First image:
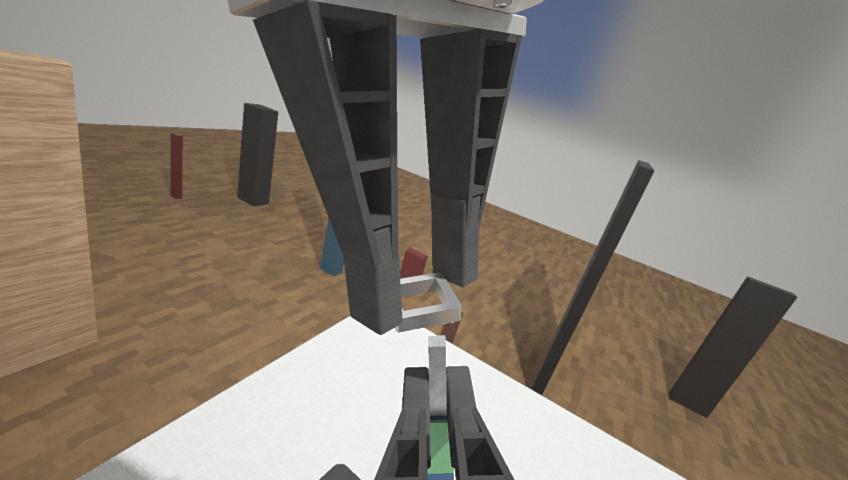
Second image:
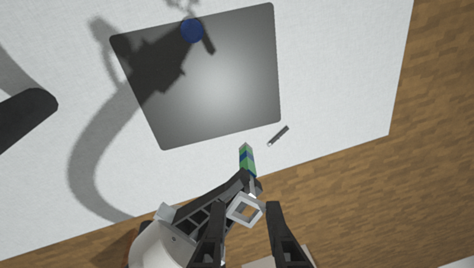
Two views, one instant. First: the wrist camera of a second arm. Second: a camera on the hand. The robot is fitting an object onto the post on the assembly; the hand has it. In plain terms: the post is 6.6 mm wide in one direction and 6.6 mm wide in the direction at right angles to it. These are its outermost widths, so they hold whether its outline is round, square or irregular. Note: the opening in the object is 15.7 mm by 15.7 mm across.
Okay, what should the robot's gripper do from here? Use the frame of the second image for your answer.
Tilt the object's rear end 4° to the right and 4° toward the viewer, pivoting on its leading end. Turn it 15° clockwise, as seen from its rear end. Shift the object 4.3 mm to the right and 3.5 mm away from the viewer. Then guide it straight on.
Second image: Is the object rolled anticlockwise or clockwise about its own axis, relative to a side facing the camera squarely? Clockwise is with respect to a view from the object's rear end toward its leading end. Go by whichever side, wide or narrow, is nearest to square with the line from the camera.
Clockwise
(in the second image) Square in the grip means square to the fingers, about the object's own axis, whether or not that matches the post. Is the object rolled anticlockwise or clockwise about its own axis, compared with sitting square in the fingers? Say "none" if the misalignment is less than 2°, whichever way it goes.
Clockwise
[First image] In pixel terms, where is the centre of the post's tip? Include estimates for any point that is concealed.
(436, 341)
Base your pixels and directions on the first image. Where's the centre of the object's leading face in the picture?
(420, 307)
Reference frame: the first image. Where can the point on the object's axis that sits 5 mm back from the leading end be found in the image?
(420, 295)
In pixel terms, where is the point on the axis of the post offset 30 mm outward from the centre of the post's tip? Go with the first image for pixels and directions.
(435, 268)
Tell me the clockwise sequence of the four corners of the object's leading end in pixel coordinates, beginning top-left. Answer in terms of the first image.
(384, 294), (441, 284), (461, 320), (396, 334)
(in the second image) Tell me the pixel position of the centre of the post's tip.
(250, 197)
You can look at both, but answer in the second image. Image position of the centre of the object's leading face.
(245, 206)
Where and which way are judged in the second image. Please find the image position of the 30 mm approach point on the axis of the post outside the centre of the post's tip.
(253, 224)
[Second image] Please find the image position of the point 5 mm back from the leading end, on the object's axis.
(245, 211)
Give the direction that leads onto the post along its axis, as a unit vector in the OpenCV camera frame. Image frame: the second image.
[0.00, -0.33, 0.94]
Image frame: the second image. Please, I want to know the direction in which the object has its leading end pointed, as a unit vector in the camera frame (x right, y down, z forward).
[0.07, -0.39, 0.92]
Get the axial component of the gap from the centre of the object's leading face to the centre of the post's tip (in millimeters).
15.4 mm
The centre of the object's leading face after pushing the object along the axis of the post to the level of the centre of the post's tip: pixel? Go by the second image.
(244, 194)
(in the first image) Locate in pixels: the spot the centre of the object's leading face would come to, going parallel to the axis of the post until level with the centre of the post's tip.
(422, 342)
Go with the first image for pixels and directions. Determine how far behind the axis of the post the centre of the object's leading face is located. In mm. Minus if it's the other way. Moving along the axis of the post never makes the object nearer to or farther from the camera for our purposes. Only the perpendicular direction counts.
-1.0
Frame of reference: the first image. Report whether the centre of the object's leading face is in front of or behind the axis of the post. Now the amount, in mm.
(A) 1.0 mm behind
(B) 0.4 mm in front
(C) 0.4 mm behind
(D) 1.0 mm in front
D
